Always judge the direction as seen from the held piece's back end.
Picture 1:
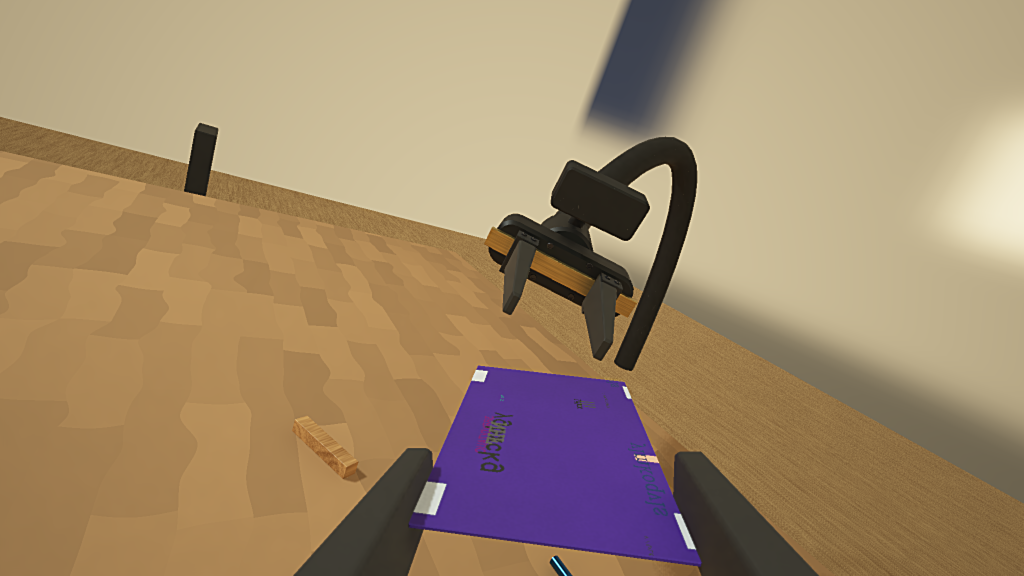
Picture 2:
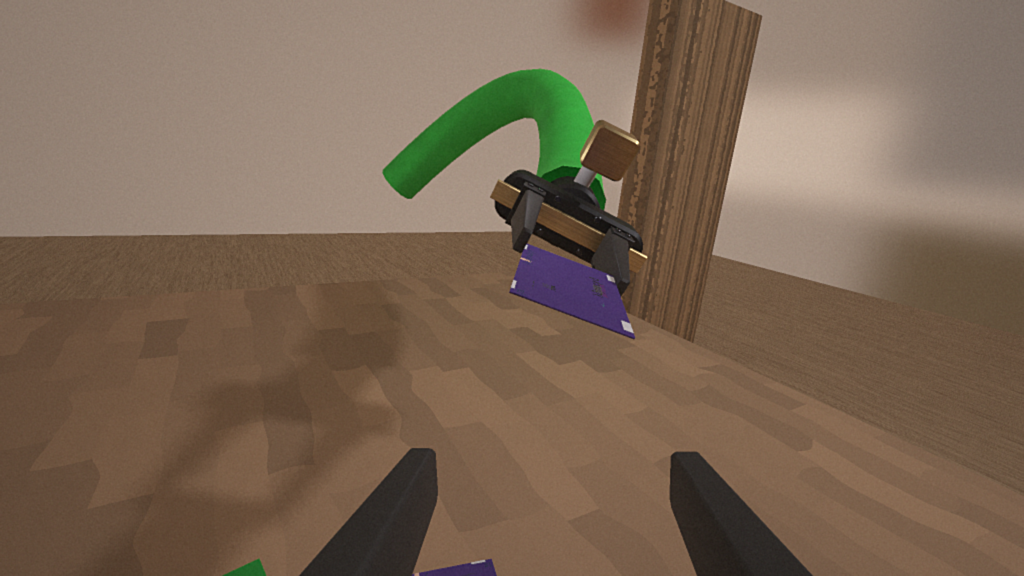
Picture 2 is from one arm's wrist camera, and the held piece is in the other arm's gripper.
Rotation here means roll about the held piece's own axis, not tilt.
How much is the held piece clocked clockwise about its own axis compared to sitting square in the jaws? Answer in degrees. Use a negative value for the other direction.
+6.7
